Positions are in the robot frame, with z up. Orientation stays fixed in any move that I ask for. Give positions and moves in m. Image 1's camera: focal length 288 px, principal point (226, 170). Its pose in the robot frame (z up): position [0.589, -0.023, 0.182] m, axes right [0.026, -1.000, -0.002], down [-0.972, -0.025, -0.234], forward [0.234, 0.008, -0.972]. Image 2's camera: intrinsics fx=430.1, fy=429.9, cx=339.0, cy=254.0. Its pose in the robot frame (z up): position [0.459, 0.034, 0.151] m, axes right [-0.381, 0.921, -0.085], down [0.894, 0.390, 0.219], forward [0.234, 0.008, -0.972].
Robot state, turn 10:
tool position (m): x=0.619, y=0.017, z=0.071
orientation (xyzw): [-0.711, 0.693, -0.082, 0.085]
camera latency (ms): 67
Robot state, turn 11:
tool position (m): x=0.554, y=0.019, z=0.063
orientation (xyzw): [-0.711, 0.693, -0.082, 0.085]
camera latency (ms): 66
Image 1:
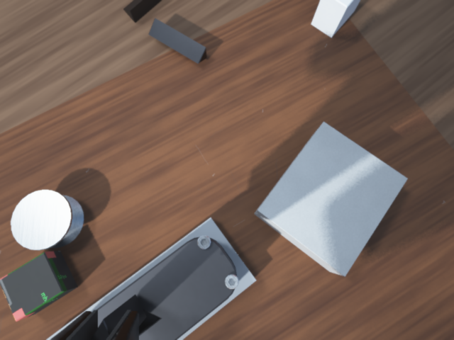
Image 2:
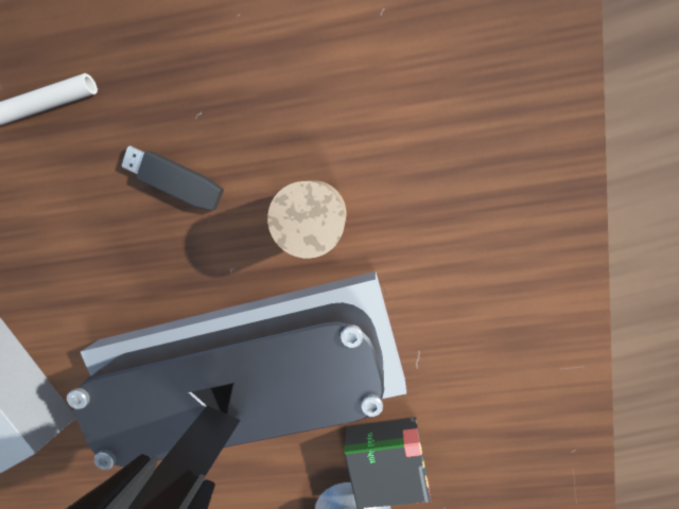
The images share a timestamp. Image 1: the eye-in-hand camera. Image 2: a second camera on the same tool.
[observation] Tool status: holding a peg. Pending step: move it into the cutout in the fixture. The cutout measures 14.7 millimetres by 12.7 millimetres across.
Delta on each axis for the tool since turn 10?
x=-0.065, y=0.002, z=-0.008
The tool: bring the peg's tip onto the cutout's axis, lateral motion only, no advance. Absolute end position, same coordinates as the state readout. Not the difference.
x=0.549, y=0.015, z=0.063
